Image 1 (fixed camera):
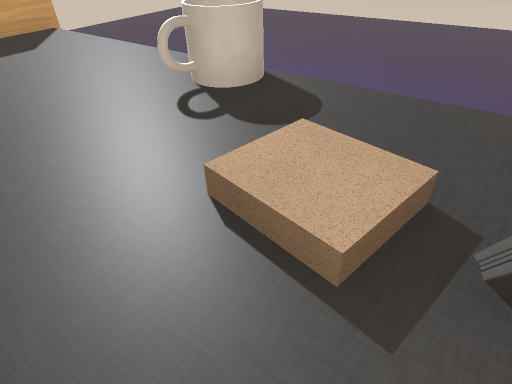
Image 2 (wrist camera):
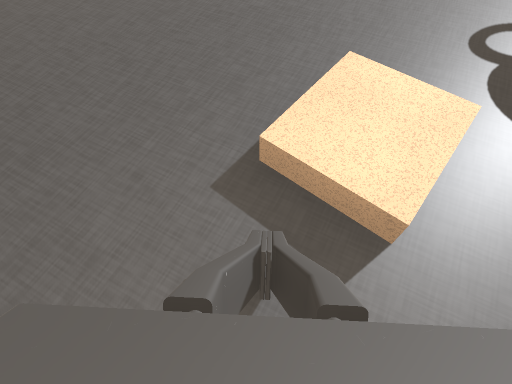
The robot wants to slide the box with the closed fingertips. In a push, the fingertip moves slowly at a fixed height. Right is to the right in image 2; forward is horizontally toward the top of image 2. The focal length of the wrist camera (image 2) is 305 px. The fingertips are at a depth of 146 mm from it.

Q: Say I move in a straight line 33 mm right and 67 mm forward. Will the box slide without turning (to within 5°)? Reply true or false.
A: false
